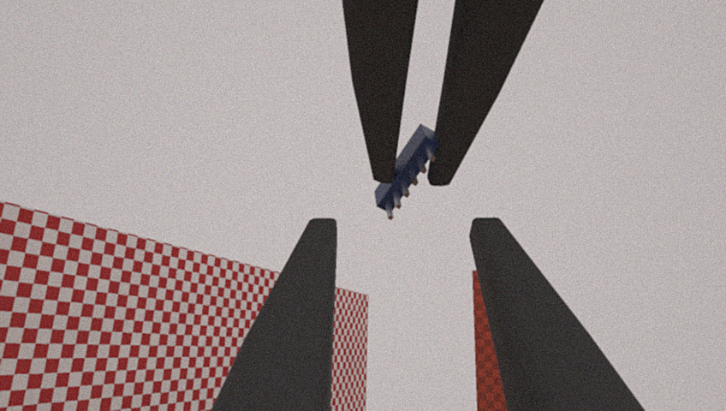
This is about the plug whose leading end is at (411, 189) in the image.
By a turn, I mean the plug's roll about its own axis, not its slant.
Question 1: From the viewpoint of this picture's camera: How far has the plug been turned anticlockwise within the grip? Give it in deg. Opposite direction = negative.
-26
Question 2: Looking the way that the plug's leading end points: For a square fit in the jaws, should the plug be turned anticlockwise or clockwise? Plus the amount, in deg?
26 degrees clockwise
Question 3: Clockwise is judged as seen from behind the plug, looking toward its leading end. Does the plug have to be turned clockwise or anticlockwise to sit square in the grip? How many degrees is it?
26 degrees clockwise
